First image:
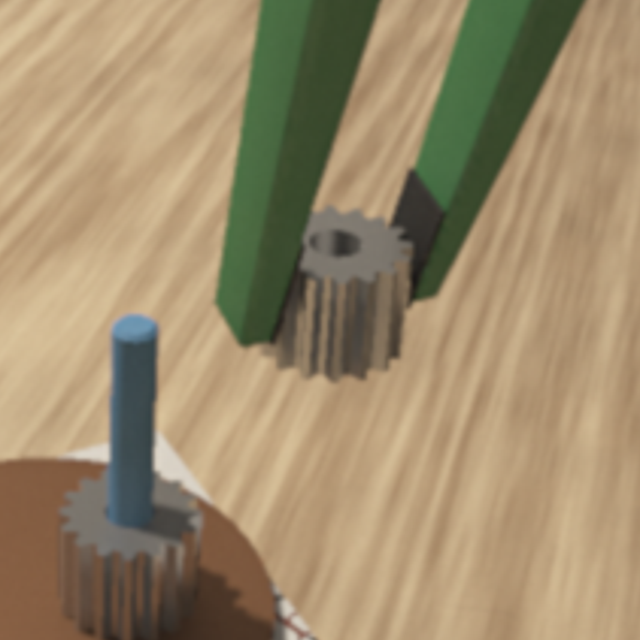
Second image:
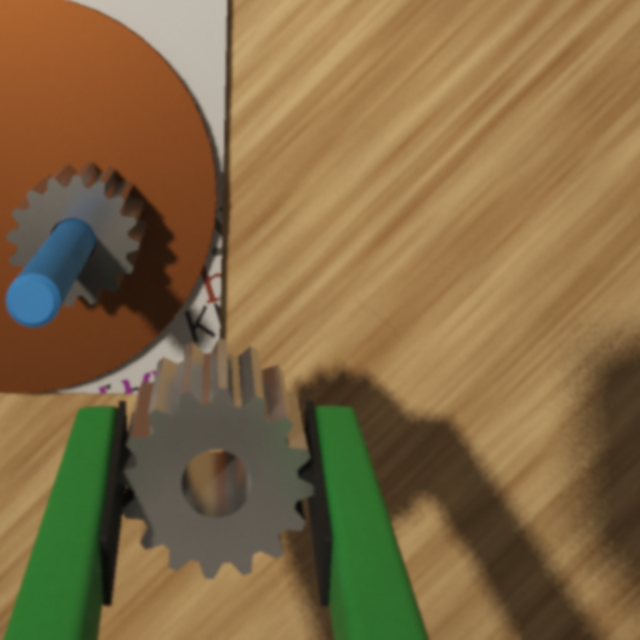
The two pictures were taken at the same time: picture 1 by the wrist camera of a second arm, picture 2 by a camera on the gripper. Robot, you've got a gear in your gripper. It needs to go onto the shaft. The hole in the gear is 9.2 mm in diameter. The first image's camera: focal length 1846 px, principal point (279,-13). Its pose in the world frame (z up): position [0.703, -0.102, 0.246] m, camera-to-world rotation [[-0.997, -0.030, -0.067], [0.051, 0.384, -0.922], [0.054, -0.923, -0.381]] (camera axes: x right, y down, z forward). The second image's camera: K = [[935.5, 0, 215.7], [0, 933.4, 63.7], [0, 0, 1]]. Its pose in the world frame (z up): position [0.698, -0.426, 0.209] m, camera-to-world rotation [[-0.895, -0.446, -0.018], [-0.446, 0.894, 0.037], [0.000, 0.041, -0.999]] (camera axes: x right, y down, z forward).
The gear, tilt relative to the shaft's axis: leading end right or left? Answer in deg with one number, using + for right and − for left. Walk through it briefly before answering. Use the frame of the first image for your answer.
Leading end at (328,339)
10 mm back along its center line: (332,290)
If it were straight, that would be at (332,290)
The difference has a component of 0.0 px right
At about 5.86 px/mm, that's 0.0 / 5.86 = 0.0 mm
Its back end leans asin(0.0 / 10) = 0° that way
So: 0
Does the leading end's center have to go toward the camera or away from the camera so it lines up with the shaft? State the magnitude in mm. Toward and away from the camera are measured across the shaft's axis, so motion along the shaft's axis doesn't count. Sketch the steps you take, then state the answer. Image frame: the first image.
The first image: leading end at (328,339), shaft at (135,324)
The second image: leading end at (216,422), shaft at (32,302)
Let g be the gap along the axis, d the offset away from the first image's camera, and s the offset to the right in the first image
s ≈ 33.5 mm
In the first image it looks -2.2 mm out along the axis: 0.84 g + 0.54 d - 0.03 s = -2.2
In the second image it looks 0.0 mm out along the axis: 0.34 g - 0.94 d - 0.06 s = 0.0
Solving: g = 0.0 mm, d = -2.2 mm
So: Away, 2.2 mm
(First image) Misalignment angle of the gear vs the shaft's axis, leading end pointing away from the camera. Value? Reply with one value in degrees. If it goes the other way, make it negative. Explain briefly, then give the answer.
Leading end at (328,339)
10 mm back along its center line: (332,290)
If it were straight, that would be at (332,290)
The difference has a component of 0.0 px away from the camera
At about 3.12 px/mm, that's 0.0 / 3.12 = 0.0 mm
Its back end leans asin(0.0 / 10) = 0° that way
So: 0
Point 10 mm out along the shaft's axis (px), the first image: (137,274)
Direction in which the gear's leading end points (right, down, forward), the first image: [-0.05, 0.92, 0.38]
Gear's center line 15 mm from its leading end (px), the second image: (216,468)
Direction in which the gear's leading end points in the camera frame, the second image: [0.00, -0.04, 1.00]
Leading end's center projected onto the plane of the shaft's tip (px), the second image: (216,421)
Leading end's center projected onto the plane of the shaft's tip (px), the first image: (328,340)
